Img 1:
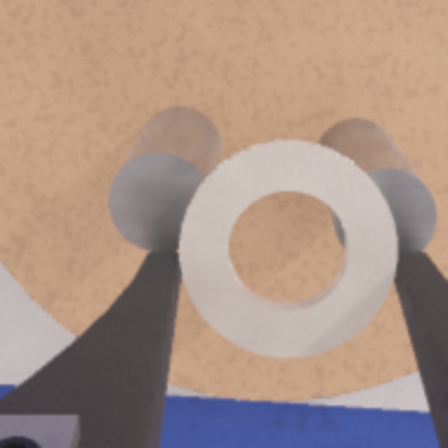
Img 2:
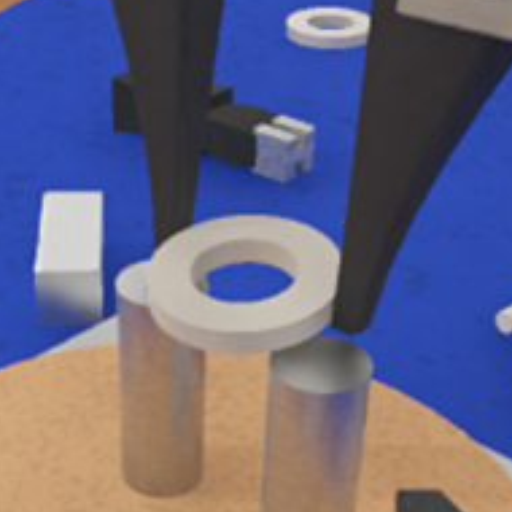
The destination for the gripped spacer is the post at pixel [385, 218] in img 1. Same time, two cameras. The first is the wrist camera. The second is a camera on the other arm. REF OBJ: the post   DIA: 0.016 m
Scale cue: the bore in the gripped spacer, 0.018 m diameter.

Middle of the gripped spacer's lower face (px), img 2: (245, 293)
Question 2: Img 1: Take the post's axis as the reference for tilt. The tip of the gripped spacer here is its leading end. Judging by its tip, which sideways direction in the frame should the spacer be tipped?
Right
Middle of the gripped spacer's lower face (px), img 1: (287, 245)
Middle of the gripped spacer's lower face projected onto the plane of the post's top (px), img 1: (286, 240)
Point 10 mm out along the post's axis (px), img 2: (162, 231)
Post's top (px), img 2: (162, 282)
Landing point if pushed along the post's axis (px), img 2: (244, 304)
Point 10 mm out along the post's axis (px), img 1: (395, 238)
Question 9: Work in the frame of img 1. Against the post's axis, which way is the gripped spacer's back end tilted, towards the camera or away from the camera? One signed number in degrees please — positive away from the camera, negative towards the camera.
-7.1
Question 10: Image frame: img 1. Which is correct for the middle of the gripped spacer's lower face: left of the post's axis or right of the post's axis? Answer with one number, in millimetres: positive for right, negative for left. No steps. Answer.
-15.6
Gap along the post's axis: 2.2 mm
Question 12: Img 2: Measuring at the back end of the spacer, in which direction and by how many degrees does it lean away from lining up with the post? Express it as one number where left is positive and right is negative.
+4.6°
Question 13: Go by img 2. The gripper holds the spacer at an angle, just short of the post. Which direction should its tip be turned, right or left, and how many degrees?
Left, 4.6 degrees
